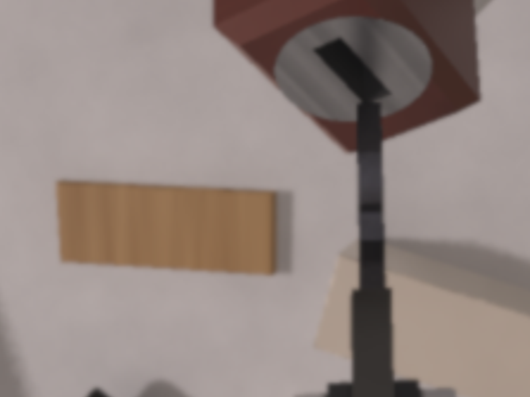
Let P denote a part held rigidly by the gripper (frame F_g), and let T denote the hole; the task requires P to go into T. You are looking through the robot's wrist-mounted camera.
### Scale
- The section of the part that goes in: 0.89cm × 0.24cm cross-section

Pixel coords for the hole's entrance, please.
(353, 72)
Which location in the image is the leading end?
(369, 110)
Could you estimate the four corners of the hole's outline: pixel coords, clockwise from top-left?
(311, 49), (340, 36), (392, 93), (364, 104)
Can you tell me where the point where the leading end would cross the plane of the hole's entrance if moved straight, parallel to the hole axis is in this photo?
(368, 88)
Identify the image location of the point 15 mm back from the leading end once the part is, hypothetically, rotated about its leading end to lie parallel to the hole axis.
(374, 248)
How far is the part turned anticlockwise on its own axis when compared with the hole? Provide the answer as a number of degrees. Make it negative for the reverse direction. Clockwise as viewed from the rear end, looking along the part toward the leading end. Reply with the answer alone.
-29
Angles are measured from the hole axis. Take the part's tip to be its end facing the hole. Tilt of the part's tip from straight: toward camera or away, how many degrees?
Toward, 3°
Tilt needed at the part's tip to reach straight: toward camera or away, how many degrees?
Away, 3°
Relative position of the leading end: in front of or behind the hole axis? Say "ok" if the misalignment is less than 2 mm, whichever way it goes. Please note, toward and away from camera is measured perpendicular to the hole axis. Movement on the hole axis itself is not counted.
behind
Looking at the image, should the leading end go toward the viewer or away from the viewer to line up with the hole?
toward
